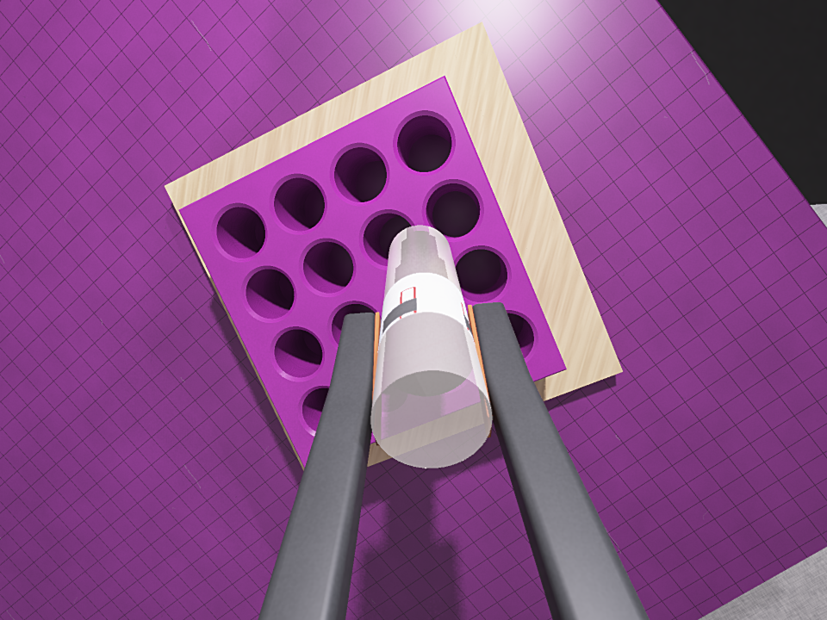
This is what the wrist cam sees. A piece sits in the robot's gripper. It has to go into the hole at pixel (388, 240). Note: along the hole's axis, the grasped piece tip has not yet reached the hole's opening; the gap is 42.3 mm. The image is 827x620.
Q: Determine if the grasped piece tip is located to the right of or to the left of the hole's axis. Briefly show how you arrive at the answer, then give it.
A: Tip at (419, 254), hole at (388, 240)
Gap along the axis ≈ 42.3 mm
Pushed straight in, it lands at (427, 250)
Its miss has a component of 39.3 px to the right
Scale that way ≈ 1.95 px/mm
Offset = 39.3 / 1.95 = 20.2 mm
Answer: right

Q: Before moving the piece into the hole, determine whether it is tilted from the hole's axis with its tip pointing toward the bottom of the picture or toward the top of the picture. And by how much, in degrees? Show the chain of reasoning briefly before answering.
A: Tip at (419, 254)
50 mm back along its center line: (423, 304)
If it were straight, that would be at (405, 262)
The difference has a component of 42.3 px toward the bottom of the picture
At about 3.06 px/mm, that's 42.3 / 3.06 = 13.8 mm
Its tail end leans asin(13.8 / 50) = 16° that way, so its tip points toward the top of the picture
Answer: up, 16°

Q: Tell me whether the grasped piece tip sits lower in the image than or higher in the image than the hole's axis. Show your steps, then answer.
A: Tip at (419, 254), hole at (388, 240)
Gap along the axis ≈ 42.3 mm
Pushed straight in, it lands at (427, 250)
Its miss has a component of 10.8 px toward the bottom of the picture
Scale that way ≈ 1.98 px/mm
Offset = 10.8 / 1.98 = 5.5 mm
Answer: lower
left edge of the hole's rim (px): (362, 240)
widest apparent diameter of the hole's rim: 54 px
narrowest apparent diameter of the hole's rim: 52 px
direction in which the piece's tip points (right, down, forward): [-0.01, -0.43, 0.90]
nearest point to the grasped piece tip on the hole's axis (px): (372, 241)
